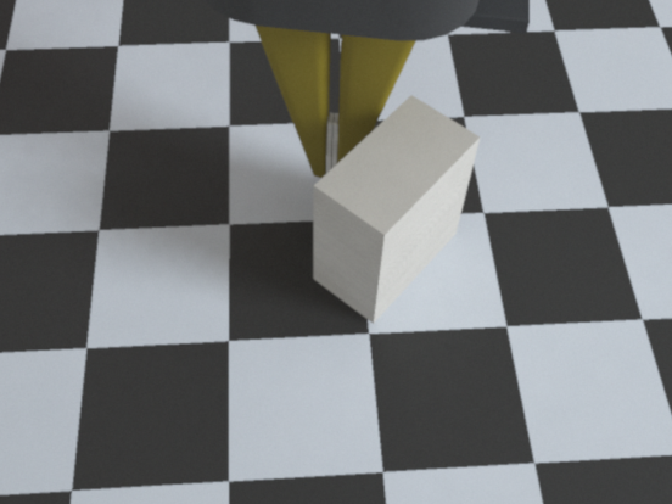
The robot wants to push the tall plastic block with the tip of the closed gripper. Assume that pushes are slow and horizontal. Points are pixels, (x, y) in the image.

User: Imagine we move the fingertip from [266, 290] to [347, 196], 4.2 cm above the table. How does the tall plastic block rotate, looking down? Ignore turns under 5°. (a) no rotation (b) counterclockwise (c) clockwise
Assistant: c
